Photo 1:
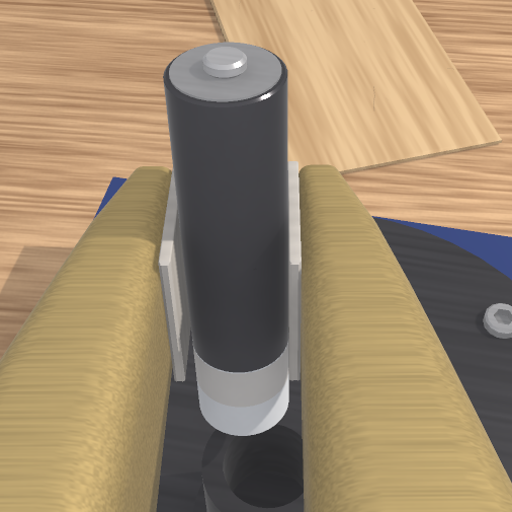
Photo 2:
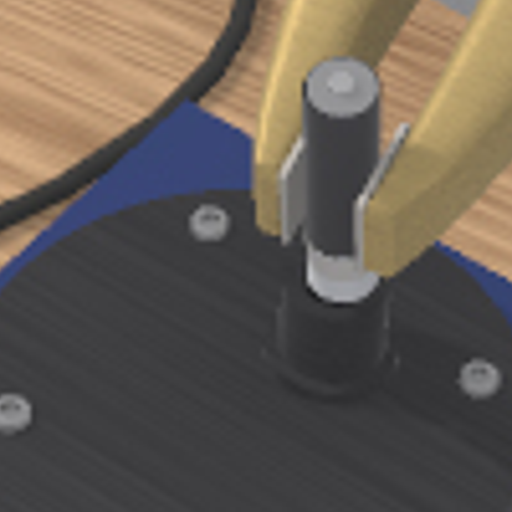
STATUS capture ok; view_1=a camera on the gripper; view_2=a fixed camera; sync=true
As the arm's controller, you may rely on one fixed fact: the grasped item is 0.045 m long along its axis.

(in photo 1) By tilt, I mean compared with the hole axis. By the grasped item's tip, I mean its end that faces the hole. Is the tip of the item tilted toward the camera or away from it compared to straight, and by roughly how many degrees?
Toward the camera, 8°
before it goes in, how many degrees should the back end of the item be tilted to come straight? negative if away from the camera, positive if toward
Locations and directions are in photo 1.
+8°
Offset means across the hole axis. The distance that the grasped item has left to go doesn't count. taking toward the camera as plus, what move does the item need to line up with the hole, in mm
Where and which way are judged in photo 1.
+5 mm
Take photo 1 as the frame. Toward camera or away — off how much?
5 mm away from the camera.
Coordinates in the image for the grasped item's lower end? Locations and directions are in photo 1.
(244, 400)
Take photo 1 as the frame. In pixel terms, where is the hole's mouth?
(268, 464)
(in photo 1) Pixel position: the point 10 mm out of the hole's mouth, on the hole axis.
(268, 423)
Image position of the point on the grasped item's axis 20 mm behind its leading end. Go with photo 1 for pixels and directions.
(237, 277)
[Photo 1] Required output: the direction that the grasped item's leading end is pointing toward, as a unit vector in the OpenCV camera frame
[0.01, 0.75, 0.66]
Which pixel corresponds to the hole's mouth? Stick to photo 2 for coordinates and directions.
(336, 277)
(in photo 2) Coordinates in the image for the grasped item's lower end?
(343, 273)
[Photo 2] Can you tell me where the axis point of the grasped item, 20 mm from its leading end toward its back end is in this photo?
(342, 192)
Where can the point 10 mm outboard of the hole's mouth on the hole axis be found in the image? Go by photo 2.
(339, 231)
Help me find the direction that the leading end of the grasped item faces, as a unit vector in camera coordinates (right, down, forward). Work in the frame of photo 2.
[0.03, 0.52, 0.85]
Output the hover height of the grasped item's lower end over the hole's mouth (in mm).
7
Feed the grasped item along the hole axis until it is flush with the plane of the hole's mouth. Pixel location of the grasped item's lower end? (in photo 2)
(341, 305)
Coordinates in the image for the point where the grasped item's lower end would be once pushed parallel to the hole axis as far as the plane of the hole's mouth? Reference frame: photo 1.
(245, 429)
